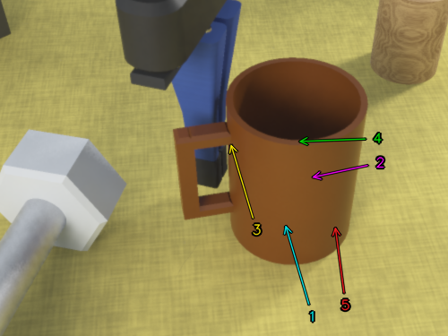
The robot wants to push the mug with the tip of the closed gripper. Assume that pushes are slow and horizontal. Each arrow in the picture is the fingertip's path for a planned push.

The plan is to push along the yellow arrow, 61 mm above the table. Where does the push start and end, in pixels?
From (253, 218) to (231, 145)

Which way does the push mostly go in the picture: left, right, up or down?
up

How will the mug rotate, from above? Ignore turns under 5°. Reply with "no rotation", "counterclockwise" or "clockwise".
clockwise
